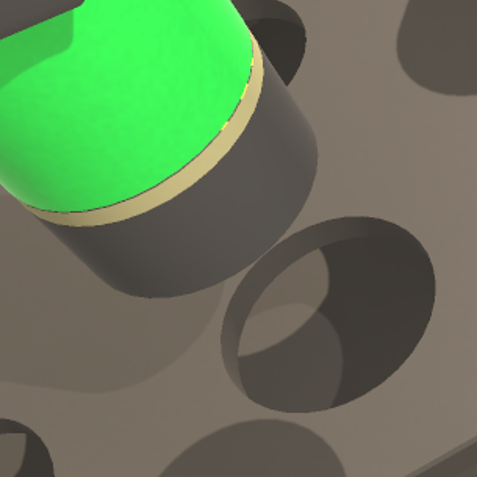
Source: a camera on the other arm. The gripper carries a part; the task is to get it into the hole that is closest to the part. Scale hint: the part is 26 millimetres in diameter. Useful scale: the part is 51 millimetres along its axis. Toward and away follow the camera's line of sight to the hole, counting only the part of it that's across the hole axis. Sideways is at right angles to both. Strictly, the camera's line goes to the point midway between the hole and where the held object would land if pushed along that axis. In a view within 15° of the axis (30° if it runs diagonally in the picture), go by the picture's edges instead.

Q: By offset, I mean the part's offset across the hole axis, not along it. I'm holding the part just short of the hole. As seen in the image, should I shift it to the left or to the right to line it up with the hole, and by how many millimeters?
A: To the right, 2.5 mm
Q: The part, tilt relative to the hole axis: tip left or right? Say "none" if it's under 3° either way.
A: none
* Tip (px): (200, 191)
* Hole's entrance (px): (326, 310)
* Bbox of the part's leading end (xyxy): [85, 93, 319, 300]
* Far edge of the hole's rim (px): (274, 246)
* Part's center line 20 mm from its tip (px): (82, 49)
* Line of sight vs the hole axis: 42°
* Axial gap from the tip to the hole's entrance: 24.8 mm
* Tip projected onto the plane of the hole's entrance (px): (307, 320)
